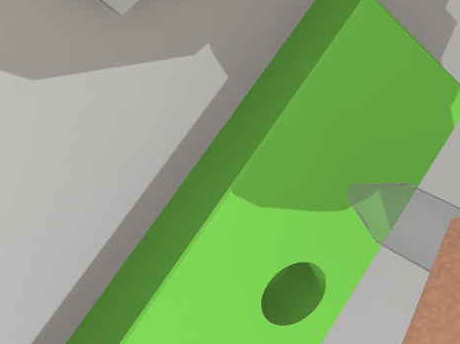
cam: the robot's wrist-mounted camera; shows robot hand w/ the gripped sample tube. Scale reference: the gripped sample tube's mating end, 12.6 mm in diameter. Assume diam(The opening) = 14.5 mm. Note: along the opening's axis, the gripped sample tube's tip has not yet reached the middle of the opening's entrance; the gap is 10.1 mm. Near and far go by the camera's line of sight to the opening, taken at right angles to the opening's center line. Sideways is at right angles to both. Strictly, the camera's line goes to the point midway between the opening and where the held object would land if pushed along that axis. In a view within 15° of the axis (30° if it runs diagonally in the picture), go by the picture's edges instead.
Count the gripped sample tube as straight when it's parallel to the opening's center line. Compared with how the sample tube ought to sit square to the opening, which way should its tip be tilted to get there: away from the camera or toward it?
Away from the camera

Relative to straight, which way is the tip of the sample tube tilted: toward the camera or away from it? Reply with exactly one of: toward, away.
toward

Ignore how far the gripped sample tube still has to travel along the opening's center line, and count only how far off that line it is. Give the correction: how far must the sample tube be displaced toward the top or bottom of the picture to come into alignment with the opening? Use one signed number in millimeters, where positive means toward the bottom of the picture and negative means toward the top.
+22.5 mm
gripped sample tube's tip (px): [351, 191]
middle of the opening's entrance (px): [295, 293]
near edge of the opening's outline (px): [272, 278]
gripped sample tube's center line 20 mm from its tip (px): [432, 232]
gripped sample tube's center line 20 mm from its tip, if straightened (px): [412, 228]
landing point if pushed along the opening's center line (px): [327, 176]
